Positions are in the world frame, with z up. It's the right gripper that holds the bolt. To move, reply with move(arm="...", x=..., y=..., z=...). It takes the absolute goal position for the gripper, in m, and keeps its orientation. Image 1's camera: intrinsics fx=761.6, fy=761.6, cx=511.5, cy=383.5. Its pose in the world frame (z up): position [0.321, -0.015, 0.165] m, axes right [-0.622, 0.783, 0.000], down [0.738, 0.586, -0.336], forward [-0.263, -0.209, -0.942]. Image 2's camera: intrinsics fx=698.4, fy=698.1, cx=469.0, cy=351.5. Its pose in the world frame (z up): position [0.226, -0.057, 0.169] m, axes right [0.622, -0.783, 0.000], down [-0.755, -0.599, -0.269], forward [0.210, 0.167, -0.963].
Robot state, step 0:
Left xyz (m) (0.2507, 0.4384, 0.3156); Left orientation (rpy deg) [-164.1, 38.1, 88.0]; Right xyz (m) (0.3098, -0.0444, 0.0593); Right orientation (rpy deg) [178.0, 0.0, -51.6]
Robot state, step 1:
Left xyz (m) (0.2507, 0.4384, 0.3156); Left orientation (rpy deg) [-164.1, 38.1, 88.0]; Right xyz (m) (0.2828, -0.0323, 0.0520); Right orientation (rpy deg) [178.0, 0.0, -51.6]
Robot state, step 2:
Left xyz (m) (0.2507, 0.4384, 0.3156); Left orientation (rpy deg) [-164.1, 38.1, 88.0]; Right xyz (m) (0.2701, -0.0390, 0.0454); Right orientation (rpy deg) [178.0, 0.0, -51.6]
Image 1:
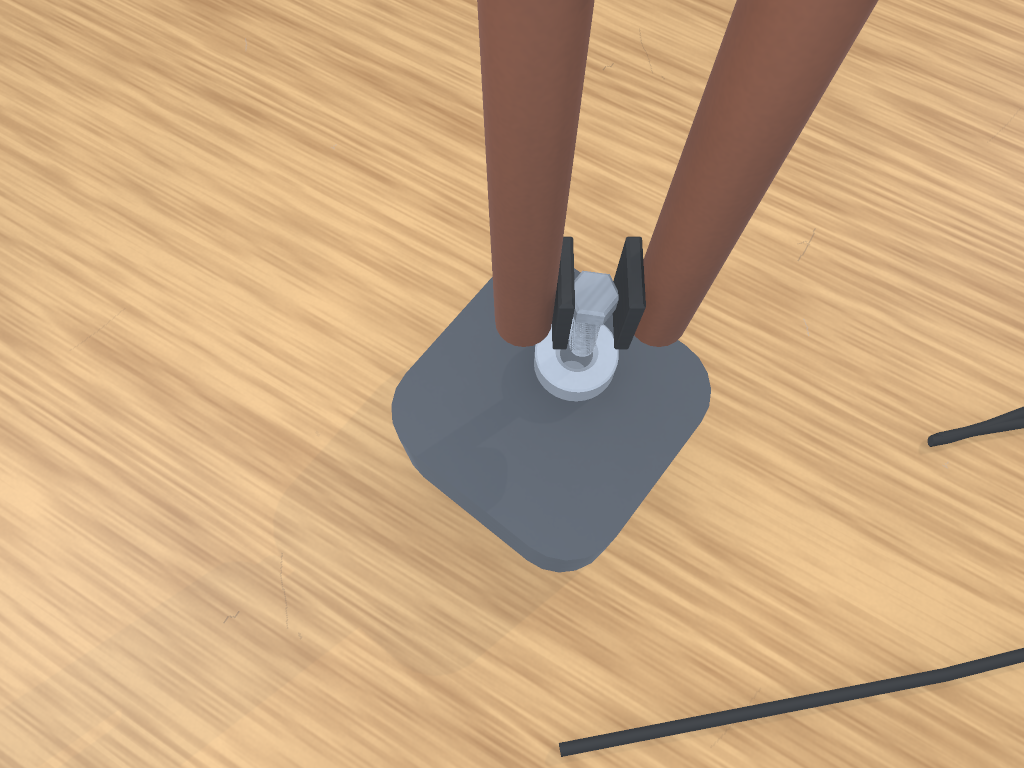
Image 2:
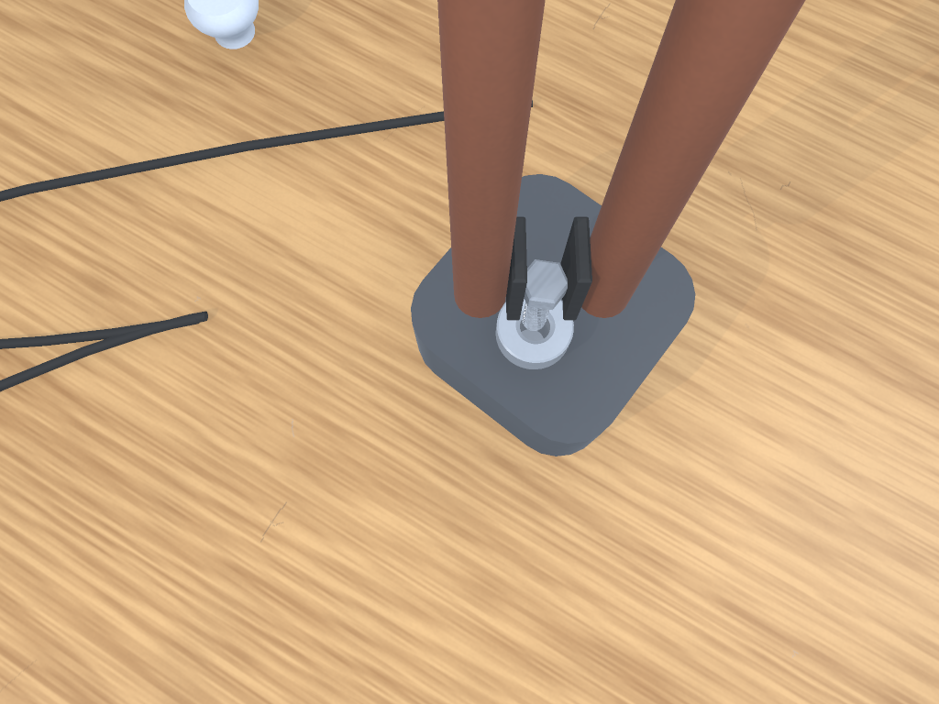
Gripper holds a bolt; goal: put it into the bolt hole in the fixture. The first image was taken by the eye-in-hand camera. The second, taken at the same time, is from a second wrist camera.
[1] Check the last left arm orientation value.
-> [-164.1, 38.1, 88.0]
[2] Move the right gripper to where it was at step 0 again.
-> move(arm="right", x=0.3098, y=-0.0444, z=0.0593)
